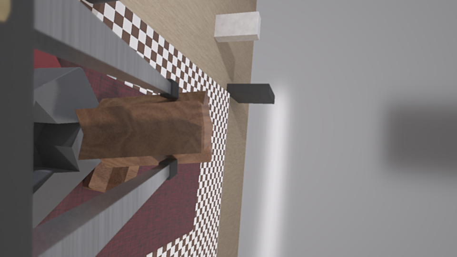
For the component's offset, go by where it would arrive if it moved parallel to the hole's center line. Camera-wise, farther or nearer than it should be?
Farther
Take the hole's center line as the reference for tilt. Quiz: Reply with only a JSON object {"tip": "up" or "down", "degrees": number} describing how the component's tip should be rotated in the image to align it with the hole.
{"tip": "up", "degrees": 8}
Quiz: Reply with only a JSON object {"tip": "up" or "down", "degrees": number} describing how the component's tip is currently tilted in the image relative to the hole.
{"tip": "down", "degrees": 8}
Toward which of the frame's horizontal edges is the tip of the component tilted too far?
Toward the bottom edge
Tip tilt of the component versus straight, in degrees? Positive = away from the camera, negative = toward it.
-11°
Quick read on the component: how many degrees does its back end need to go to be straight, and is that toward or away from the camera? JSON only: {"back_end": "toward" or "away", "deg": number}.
{"back_end": "toward", "deg": 11}
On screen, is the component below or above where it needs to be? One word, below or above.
above
